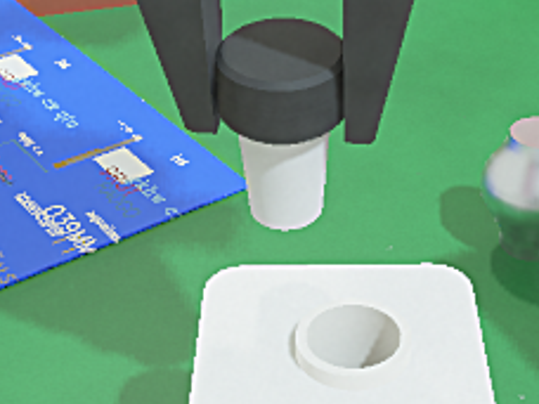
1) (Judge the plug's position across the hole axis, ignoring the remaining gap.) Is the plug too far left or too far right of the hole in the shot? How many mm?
Left, 10.8 mm
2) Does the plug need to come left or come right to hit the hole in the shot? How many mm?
Right, 10.8 mm
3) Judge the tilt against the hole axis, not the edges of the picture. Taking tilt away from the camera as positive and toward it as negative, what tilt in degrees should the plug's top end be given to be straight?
+5°
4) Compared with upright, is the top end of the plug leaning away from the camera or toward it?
toward
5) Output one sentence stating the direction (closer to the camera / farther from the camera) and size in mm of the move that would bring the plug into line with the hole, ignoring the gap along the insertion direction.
Move it 20.8 mm closer to the camera.
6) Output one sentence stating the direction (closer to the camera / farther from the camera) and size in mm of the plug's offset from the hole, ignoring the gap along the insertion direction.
The plug is 20.8 mm farther from the camera.
